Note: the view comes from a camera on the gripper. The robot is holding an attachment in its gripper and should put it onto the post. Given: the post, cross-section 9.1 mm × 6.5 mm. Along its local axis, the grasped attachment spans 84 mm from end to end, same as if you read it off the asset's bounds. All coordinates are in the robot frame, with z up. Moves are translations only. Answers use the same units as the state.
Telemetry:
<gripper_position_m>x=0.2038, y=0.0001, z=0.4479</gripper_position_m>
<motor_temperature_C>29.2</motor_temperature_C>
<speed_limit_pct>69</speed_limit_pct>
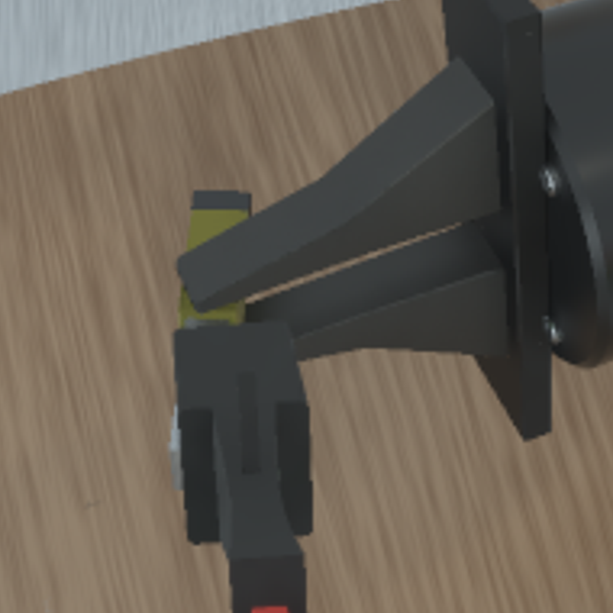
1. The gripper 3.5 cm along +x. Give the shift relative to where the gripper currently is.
x=0.0350, y=0.0000, z=0.0000
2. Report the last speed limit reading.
69%
